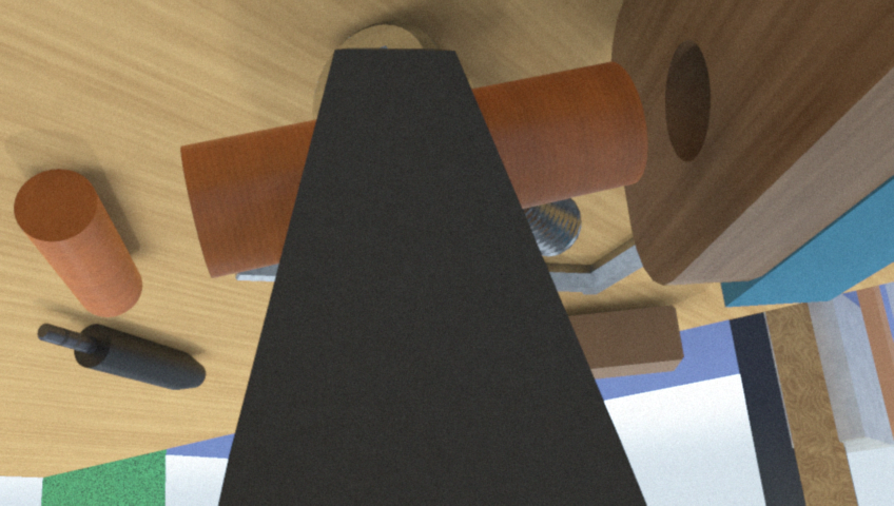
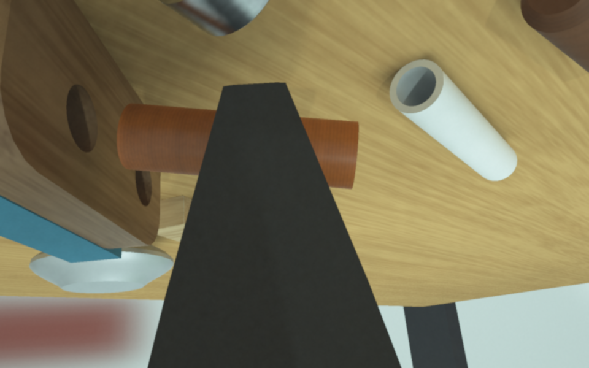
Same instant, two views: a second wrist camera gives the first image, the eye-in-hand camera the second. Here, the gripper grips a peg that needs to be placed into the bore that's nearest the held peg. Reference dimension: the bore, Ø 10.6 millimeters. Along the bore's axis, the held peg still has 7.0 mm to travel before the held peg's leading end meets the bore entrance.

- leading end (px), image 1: (619, 123)
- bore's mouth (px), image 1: (686, 101)
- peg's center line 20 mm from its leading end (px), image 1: (388, 172)
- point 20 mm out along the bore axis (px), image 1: (460, 109)
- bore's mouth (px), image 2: (83, 118)
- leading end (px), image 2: (131, 136)
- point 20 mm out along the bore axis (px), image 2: (210, 107)
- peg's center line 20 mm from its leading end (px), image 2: (257, 147)
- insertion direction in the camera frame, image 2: [-1.00, 0.09, 0.00]
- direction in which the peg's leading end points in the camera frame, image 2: [-0.99, -0.09, 0.05]
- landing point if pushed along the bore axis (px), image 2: (87, 140)
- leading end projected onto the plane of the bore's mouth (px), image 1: (699, 120)
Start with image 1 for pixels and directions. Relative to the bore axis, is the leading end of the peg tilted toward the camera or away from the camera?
away
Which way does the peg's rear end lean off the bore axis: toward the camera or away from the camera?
toward
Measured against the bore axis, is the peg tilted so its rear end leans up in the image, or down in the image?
down
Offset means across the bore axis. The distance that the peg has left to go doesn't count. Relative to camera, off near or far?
Near
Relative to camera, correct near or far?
Far
